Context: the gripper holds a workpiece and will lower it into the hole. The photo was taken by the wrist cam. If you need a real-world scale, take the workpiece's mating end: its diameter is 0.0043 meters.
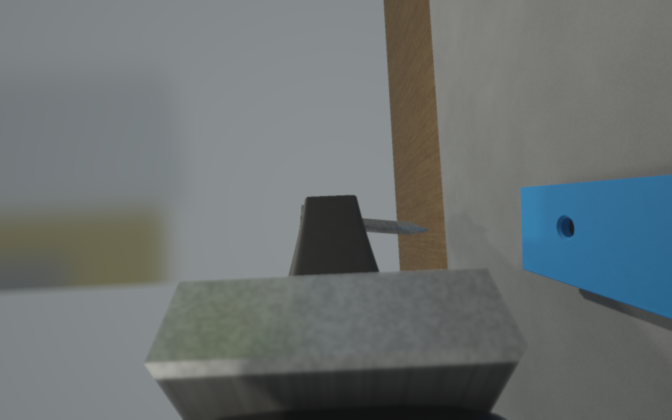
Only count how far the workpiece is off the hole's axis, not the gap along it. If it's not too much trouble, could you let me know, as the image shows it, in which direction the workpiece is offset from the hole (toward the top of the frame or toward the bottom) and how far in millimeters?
Toward the top of the frame, 1 mm
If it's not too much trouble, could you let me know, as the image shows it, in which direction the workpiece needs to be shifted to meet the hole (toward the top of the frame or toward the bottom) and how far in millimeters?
Toward the bottom of the frame, 1 mm
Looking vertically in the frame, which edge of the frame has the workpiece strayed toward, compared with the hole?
The top edge
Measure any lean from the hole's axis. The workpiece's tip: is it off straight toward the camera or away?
Away, by 6°.
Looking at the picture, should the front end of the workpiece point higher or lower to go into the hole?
higher
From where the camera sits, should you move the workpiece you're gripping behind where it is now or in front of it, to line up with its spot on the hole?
In front
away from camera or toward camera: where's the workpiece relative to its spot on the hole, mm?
away from camera, 8 mm
